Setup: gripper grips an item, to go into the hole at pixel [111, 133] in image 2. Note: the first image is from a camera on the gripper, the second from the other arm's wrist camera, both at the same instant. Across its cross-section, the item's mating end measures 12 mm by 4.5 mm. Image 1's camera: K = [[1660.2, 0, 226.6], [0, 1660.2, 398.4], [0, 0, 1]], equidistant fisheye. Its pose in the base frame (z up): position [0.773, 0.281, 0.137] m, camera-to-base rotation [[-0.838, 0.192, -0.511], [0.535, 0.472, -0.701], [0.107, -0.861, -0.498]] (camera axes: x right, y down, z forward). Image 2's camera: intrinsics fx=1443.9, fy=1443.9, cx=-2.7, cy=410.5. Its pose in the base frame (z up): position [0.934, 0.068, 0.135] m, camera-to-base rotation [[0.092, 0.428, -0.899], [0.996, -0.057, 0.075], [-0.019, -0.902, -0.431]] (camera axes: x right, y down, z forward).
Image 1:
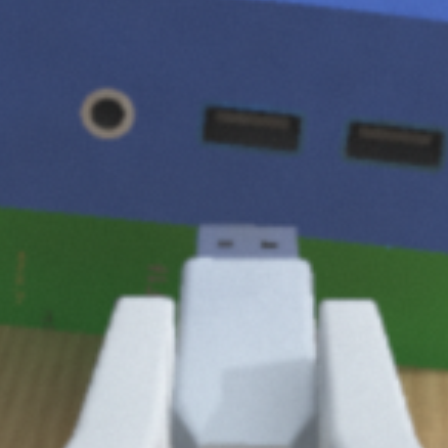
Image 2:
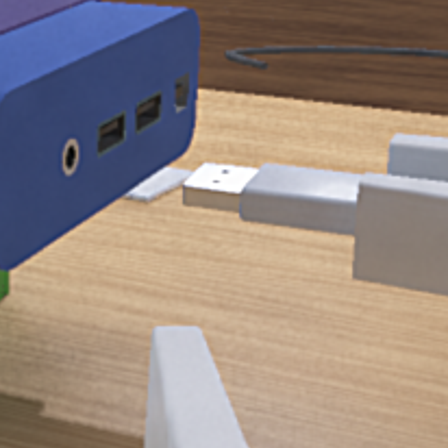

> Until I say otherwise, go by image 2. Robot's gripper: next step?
Turn the item 6° clockwise, as seen from its tail end. Shift the item 8 mm up in the image and 3 mm towards the camera. Then push it straight in.
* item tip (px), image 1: [247, 242]
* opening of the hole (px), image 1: [251, 128]
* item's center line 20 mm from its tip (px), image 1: [246, 315]
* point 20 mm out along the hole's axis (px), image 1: [251, 187]
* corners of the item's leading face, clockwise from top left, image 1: [198, 224], [296, 225], [295, 259], [198, 257]
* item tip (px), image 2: [193, 184]
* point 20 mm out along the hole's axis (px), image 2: [206, 144]
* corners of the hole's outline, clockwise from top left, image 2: [98, 127], [124, 113], [124, 138], [98, 154]
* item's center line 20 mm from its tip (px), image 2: [292, 196]
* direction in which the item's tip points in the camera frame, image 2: [-0.88, -0.19, 0.43]
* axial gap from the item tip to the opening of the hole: 18 mm
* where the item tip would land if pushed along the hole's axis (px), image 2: [111, 173]
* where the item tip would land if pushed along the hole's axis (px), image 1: [247, 187]
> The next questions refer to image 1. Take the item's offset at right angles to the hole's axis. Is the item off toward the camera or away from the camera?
away from the camera
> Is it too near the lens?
No
